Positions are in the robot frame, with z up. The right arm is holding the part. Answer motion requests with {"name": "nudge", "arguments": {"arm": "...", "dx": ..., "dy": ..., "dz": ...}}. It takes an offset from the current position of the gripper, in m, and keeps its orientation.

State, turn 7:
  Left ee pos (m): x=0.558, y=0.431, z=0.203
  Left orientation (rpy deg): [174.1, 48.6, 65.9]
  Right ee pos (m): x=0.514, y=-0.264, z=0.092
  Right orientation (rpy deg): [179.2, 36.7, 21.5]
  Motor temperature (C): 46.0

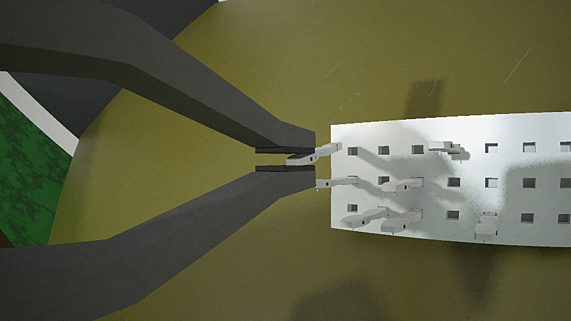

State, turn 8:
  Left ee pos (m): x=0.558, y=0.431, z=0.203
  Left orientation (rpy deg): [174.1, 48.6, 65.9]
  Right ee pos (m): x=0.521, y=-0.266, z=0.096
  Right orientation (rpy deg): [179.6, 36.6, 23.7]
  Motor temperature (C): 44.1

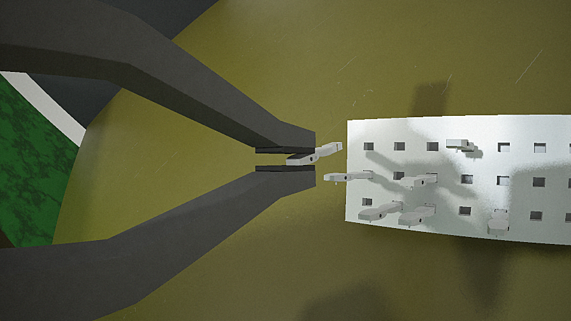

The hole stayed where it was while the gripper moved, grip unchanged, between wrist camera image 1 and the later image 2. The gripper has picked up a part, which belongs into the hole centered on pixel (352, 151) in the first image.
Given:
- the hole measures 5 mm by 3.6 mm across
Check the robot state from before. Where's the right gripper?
x=0.521, y=-0.266, z=0.096
